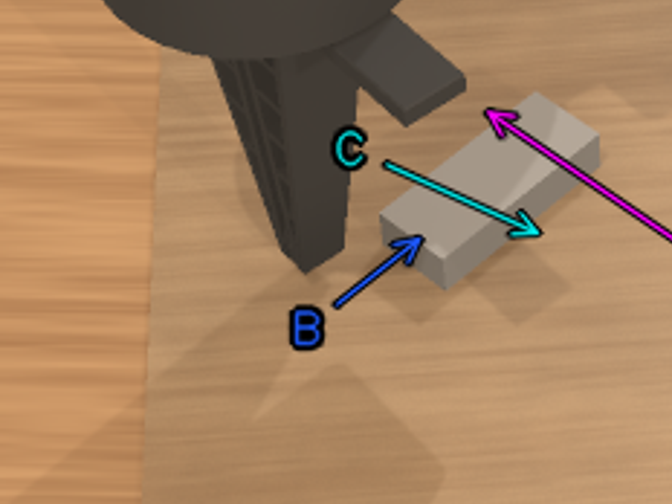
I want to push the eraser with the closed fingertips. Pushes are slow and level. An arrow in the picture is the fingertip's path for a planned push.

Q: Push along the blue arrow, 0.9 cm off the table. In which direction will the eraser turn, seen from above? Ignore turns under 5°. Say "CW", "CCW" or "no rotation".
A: no rotation
